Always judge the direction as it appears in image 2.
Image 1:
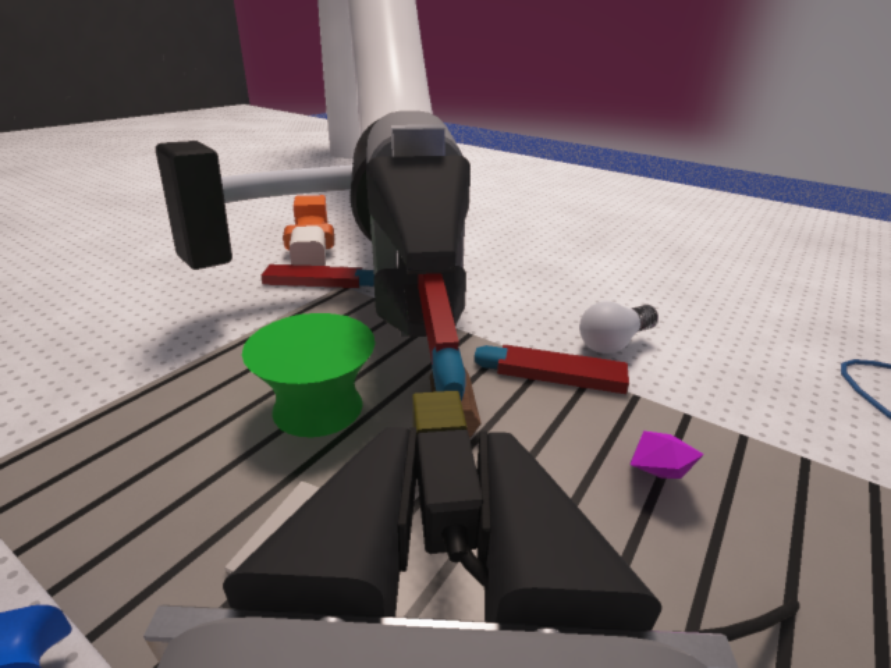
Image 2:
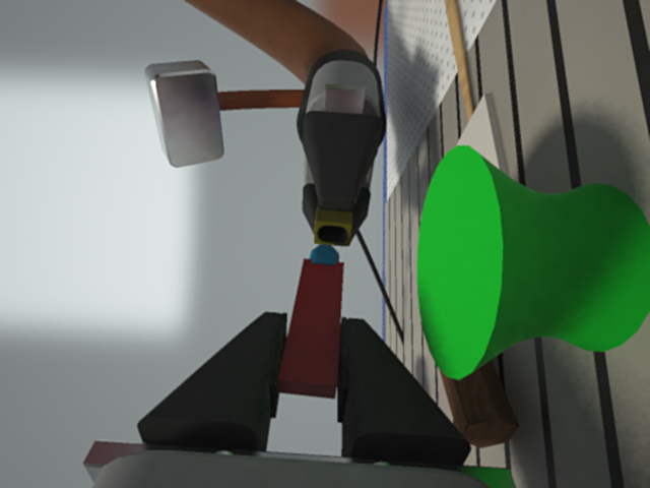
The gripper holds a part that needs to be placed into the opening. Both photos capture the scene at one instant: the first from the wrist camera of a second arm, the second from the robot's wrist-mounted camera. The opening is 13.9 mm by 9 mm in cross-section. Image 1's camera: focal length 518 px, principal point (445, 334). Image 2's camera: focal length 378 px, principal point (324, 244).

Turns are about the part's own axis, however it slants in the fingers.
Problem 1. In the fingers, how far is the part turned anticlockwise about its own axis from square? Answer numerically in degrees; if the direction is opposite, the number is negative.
0
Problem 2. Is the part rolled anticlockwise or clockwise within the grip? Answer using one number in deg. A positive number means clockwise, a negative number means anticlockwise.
0
